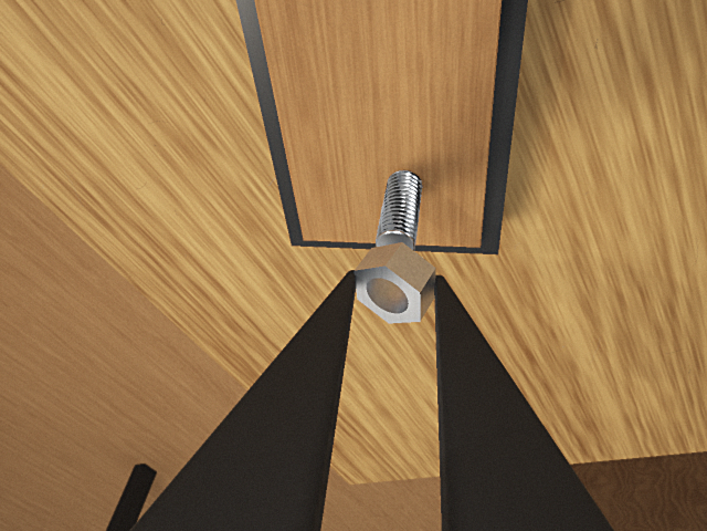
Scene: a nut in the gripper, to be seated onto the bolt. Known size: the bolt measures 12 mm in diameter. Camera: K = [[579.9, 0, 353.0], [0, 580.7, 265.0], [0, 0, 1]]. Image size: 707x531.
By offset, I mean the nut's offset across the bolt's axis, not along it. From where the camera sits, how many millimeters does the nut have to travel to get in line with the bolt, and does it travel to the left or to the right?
3.5 mm, to the left

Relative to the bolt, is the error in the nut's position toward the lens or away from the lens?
Toward the lens

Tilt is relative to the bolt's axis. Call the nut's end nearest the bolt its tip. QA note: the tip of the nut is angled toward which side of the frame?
Right

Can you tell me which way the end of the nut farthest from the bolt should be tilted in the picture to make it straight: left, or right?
Right
